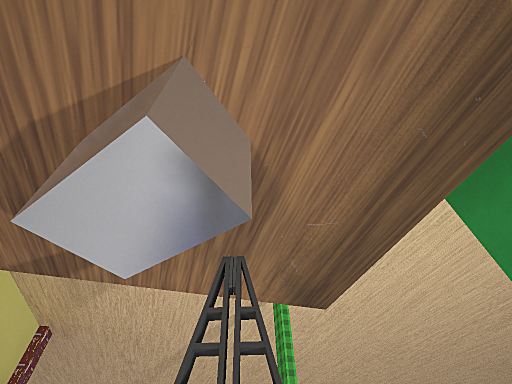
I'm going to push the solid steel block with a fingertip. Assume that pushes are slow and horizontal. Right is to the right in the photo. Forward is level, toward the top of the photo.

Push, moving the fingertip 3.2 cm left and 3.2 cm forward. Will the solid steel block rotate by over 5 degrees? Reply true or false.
true

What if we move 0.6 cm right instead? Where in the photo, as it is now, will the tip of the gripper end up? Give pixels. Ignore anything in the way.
(246, 260)
